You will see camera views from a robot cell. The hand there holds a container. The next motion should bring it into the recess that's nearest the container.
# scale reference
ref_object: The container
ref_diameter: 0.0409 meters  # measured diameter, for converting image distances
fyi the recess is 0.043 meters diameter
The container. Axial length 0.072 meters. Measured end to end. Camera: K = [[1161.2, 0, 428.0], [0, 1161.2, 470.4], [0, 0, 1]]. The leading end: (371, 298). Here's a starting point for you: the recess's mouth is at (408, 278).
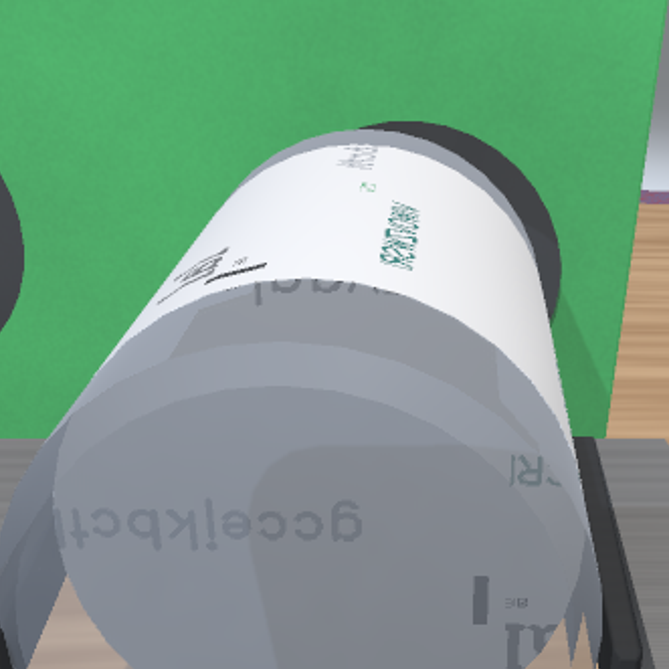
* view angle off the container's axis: 19°
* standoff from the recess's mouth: 23 mm
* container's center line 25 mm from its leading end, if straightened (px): (343, 368)

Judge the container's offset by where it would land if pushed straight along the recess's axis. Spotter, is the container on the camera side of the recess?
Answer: Yes

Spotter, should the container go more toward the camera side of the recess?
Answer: No
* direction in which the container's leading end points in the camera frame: [0.03, -0.45, 0.89]

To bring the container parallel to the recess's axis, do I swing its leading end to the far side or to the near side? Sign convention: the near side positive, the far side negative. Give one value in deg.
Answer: -1

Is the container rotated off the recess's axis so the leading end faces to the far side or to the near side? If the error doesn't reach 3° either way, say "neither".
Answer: neither

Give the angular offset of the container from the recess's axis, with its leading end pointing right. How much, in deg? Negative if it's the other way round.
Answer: -3

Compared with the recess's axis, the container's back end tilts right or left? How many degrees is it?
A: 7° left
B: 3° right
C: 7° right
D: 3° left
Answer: B
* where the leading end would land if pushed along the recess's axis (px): (389, 251)
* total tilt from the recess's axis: 3°
